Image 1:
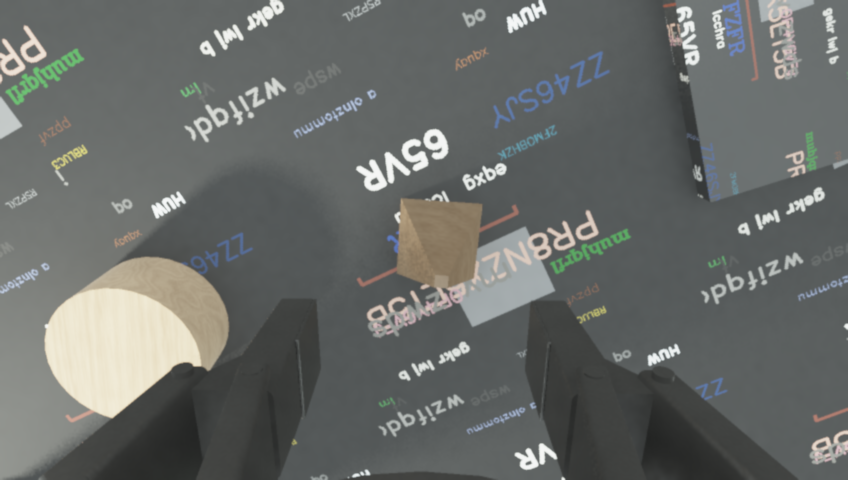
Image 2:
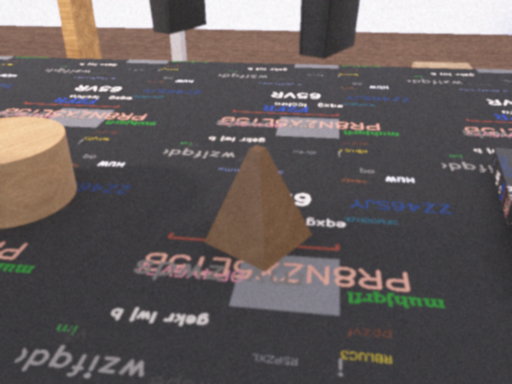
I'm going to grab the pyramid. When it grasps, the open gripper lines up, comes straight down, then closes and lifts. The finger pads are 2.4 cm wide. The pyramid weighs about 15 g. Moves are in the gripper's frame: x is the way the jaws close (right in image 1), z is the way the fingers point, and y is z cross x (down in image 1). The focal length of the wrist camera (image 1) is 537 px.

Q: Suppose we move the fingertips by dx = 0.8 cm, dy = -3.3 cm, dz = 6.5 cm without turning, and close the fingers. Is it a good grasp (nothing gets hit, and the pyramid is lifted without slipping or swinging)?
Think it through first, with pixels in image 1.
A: Open fingertips: (365, 176) and (524, 178)
Their height above the table: 2.8 cm
Way in: clear.
Between the pads: nothing. They close 1.4 cm to the side of it.
Answer: No
